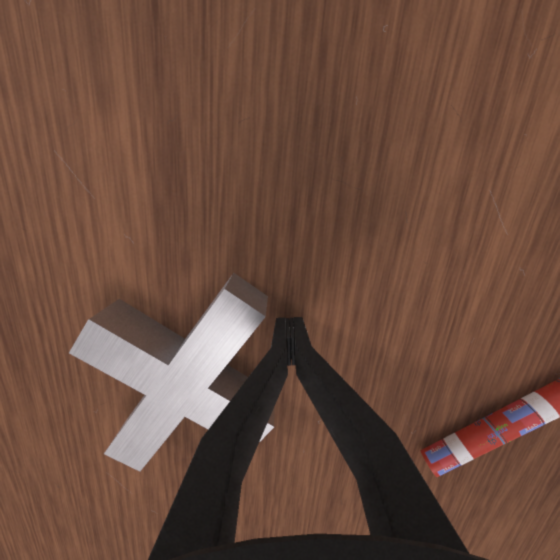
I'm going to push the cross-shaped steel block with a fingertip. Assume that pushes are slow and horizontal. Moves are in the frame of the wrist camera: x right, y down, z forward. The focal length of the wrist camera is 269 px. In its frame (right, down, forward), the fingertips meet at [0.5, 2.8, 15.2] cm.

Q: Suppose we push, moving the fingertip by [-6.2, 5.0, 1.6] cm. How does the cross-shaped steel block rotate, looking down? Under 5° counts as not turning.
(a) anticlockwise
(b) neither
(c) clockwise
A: c
